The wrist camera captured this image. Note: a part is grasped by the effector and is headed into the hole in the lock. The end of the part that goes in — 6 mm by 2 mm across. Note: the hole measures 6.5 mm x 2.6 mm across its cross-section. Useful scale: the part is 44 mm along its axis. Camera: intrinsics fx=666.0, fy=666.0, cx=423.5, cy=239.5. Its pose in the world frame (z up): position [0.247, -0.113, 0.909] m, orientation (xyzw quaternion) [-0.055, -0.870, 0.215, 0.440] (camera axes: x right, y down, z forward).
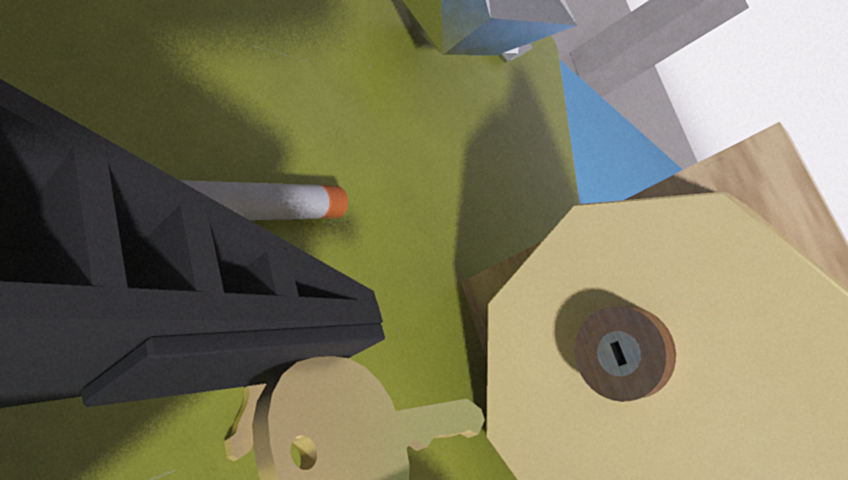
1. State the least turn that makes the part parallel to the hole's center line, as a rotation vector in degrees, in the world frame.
[0, 0, 0]

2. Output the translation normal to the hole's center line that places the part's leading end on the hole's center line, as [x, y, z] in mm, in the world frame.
[0.0, -8.8, -4.1]

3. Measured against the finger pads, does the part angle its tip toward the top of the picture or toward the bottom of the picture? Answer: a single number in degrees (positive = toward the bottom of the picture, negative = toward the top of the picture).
0

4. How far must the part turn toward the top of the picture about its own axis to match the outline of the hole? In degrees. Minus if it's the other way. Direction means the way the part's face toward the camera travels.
0

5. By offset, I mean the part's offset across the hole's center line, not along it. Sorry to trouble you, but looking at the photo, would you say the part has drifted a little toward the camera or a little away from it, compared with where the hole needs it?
toward

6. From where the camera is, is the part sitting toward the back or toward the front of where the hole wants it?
front

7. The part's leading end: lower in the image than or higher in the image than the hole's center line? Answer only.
Lower

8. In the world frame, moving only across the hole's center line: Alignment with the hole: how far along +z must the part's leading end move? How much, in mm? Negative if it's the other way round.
-4.1
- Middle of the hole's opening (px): (618, 353)
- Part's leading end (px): (477, 416)
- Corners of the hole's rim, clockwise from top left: (609, 343), (618, 340), (627, 363), (618, 366)
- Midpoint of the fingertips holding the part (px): (369, 440)
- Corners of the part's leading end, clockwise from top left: (471, 412), (481, 409), (484, 420), (474, 423)
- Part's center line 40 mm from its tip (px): (294, 456)
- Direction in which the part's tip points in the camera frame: [0.61, 0.09, 0.79]
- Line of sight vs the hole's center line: 21°
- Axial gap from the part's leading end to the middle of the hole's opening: 80.3 mm
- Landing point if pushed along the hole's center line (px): (645, 380)
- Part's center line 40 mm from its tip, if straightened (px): (294, 455)
